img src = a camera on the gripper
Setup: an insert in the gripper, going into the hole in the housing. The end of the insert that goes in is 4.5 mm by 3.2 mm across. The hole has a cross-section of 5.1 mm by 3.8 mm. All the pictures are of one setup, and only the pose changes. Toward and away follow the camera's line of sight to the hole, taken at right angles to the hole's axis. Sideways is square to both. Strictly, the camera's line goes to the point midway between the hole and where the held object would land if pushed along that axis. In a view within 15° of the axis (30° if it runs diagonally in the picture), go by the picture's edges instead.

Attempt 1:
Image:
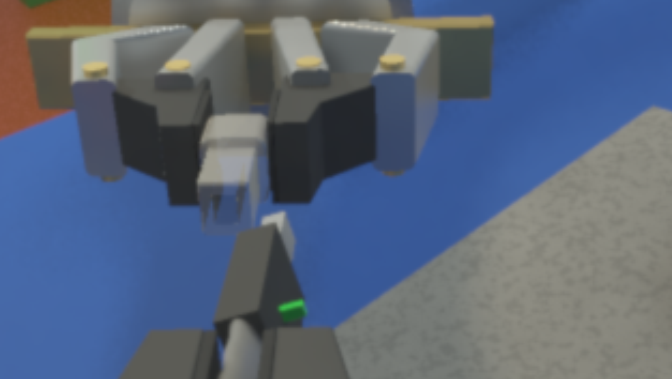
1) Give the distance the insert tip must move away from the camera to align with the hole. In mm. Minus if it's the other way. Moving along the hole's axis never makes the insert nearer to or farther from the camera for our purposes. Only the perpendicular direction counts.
7.3
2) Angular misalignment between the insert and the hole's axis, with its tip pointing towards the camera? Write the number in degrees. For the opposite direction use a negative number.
-5

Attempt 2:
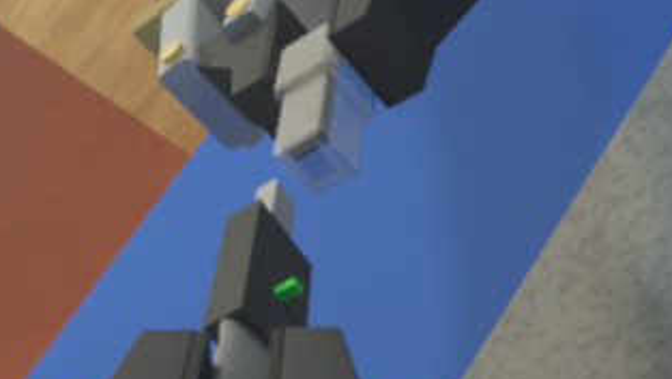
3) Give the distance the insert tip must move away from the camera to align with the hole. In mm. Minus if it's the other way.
-4.5
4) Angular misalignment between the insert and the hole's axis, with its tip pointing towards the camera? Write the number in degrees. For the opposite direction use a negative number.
-14

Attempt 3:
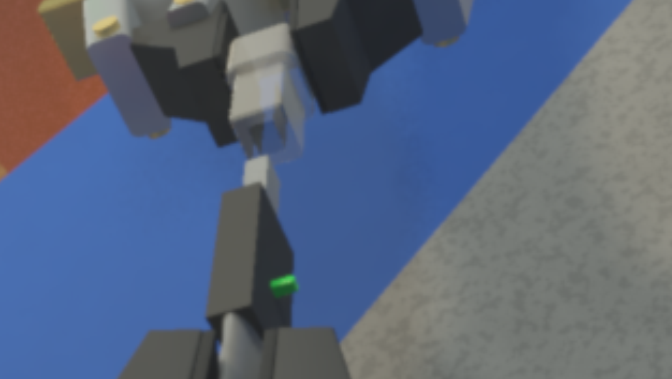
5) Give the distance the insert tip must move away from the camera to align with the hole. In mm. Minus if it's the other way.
0.2
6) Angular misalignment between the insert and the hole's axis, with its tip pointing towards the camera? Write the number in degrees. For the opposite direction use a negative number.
0

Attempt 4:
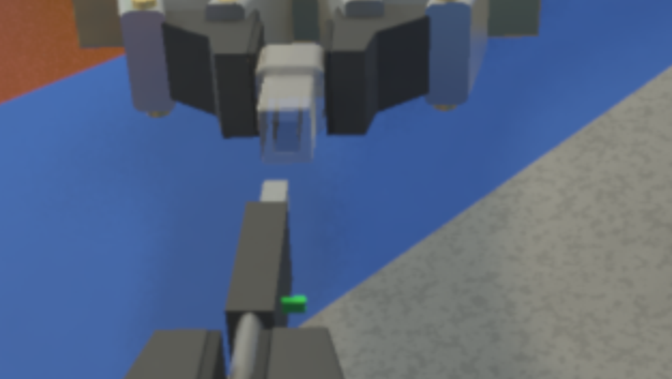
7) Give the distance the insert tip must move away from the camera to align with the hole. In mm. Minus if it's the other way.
0.0
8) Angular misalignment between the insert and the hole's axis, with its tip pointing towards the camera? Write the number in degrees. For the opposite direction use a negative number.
0

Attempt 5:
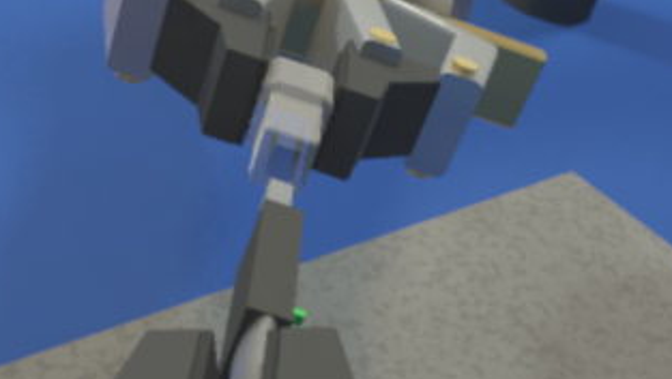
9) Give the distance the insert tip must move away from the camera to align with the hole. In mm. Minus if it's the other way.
-1.2
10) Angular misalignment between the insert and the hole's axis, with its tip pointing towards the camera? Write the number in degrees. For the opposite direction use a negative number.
0

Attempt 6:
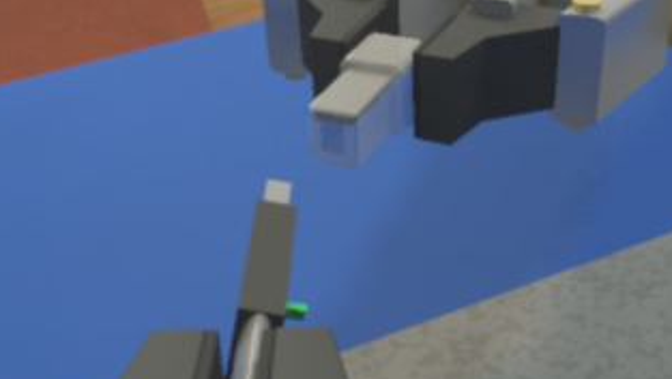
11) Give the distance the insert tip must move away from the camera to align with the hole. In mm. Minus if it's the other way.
-0.2
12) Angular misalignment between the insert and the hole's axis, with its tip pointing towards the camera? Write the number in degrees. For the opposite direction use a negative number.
-21

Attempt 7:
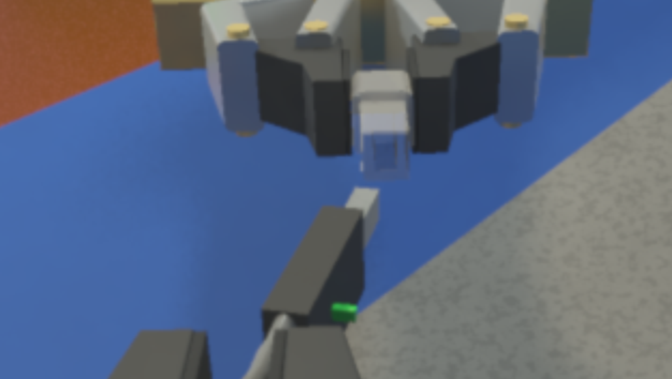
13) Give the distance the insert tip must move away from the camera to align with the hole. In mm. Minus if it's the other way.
10.0
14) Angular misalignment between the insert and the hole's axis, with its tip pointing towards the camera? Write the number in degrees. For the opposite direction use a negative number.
-2

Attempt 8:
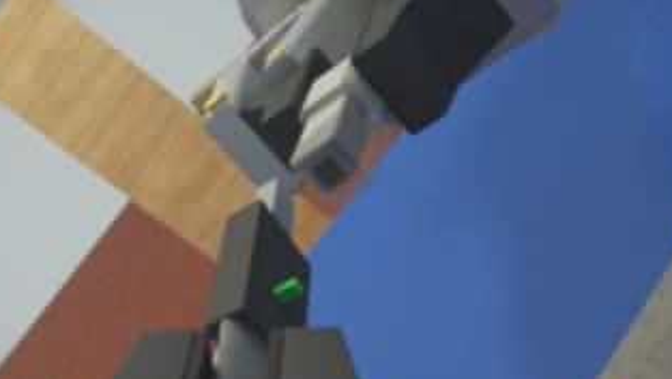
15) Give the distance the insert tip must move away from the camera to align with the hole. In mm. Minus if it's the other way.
-3.9
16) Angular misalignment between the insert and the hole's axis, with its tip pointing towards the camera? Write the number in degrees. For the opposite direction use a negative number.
-7
